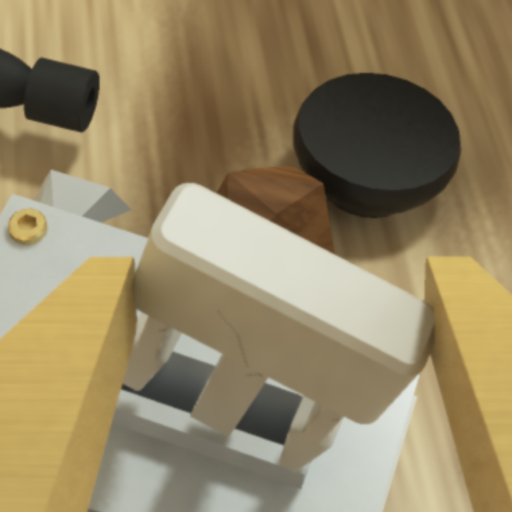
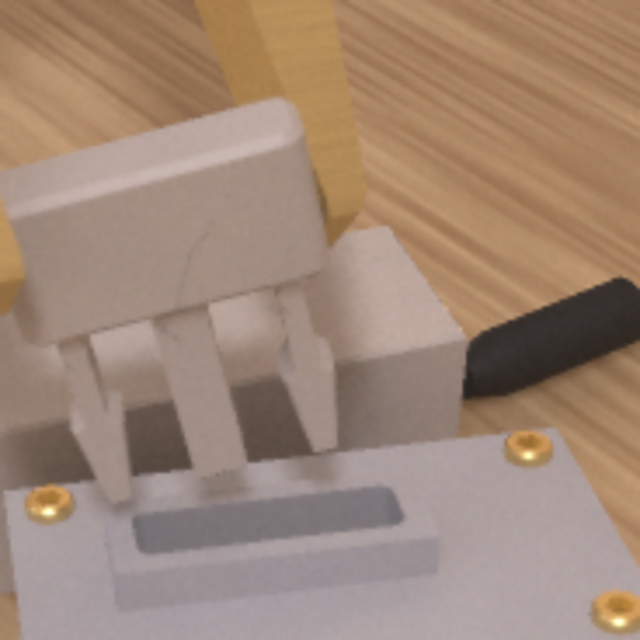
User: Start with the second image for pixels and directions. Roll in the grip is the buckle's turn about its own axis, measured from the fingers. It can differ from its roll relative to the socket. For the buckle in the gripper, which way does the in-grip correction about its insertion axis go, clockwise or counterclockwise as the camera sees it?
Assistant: counterclockwise

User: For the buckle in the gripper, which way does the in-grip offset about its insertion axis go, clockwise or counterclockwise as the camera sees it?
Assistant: clockwise

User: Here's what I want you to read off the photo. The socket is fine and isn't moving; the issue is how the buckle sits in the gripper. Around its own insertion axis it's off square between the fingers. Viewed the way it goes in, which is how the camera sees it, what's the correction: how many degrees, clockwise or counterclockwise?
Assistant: 23 degrees counterclockwise

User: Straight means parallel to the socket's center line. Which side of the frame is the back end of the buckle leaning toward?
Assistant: Left

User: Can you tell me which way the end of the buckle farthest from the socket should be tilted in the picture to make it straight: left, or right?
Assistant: Right

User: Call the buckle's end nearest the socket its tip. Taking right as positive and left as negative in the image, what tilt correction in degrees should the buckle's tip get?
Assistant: -11°

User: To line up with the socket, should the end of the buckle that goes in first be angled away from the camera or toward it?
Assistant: toward

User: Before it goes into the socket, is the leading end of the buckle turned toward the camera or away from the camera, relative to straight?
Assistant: away

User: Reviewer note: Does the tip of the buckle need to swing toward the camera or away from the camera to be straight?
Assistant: The tip needs to swing 3° toward the camera.

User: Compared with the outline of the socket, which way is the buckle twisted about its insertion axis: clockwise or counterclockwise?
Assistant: It's twisted clockwise.

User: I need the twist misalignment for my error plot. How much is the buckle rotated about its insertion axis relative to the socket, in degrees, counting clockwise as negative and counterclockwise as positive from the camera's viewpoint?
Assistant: -4°

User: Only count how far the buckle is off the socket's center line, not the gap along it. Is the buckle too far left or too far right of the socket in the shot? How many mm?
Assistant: Left, 5.5 mm

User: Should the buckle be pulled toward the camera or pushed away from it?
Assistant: pulled
